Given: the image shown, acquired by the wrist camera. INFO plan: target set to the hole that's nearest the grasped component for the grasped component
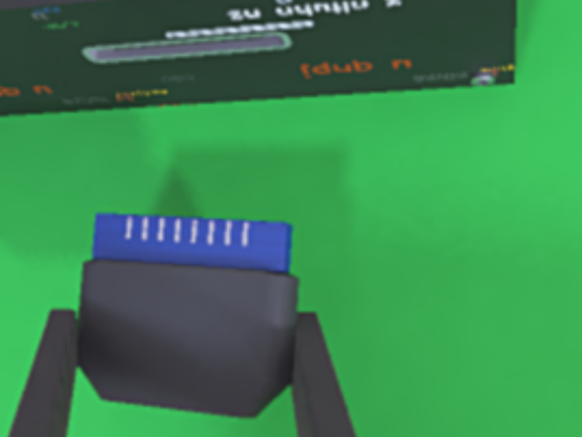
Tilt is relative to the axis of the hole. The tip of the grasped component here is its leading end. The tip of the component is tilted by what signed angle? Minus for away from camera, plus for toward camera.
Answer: +9°
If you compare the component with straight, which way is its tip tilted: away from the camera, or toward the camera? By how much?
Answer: Toward the camera, 9 degrees
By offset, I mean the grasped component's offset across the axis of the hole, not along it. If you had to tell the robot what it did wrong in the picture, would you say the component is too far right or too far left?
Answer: I'd say it's too far right.
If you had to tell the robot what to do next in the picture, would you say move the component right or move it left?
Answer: I'd say move it left.
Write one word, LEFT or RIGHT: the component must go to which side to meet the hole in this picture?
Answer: LEFT
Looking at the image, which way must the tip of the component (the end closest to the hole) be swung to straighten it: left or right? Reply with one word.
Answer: left
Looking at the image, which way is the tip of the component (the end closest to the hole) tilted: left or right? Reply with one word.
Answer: right
